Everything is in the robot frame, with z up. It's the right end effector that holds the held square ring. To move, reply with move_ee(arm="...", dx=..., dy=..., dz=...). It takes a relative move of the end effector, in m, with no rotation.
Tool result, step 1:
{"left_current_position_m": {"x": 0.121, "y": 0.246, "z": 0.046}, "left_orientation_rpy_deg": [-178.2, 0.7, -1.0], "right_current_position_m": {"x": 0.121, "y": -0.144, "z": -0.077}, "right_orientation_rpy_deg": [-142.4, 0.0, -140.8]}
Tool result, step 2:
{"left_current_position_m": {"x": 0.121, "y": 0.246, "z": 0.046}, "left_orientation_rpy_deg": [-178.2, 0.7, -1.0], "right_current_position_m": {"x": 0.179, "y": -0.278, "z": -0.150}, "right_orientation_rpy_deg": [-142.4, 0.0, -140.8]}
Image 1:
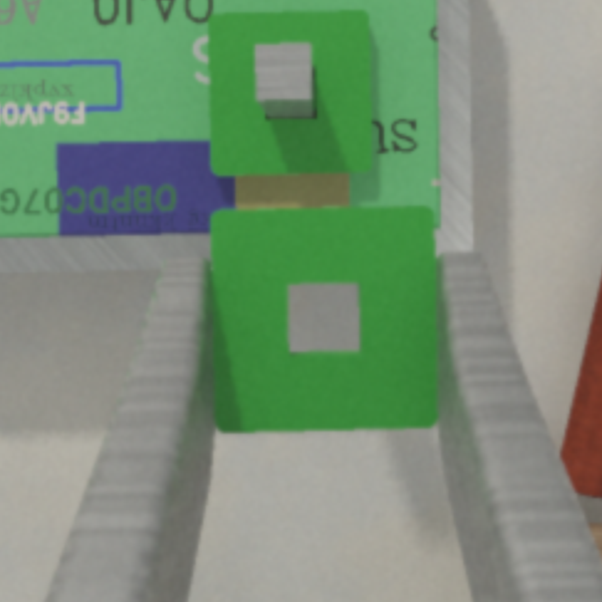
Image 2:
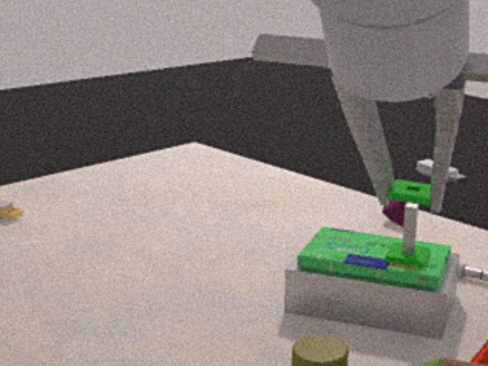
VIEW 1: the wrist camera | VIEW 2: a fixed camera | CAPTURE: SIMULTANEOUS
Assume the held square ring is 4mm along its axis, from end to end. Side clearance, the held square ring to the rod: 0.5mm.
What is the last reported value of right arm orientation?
[-142.4, 0.0, -140.8]
